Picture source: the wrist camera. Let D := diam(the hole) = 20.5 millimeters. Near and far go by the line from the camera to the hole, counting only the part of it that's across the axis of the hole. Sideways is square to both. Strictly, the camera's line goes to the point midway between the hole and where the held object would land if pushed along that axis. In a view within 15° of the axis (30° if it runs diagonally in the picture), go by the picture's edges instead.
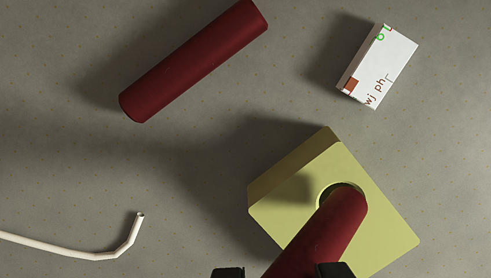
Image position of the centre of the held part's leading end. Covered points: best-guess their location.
(348, 203)
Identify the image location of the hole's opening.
(340, 203)
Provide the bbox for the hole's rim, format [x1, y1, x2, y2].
[319, 184, 362, 222]
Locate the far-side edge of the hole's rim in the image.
(350, 220)
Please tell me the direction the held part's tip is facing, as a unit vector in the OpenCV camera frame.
[0.53, -0.32, 0.79]
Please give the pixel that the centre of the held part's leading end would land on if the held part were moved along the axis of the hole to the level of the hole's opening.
(344, 194)
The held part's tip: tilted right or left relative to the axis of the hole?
right
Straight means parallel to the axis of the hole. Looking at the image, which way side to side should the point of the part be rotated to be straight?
Left
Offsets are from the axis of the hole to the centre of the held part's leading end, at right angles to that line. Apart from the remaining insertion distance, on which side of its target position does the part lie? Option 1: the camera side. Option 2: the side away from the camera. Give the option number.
1
